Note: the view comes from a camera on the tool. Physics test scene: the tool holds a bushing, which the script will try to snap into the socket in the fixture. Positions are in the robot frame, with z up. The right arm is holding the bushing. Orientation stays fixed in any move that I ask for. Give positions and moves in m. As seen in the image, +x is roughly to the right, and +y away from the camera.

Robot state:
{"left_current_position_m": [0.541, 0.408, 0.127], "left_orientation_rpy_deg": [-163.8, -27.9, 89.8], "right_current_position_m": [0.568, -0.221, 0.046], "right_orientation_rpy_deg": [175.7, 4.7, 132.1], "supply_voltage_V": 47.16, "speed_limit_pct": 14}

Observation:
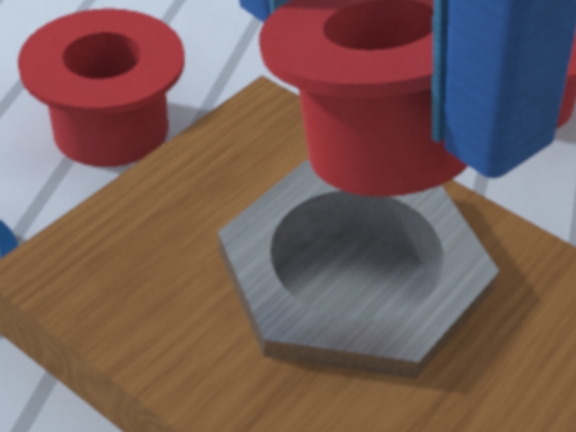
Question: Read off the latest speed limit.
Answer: 14%

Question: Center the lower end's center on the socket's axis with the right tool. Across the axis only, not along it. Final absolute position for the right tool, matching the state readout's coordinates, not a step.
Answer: [0.565, -0.214, 0.046]
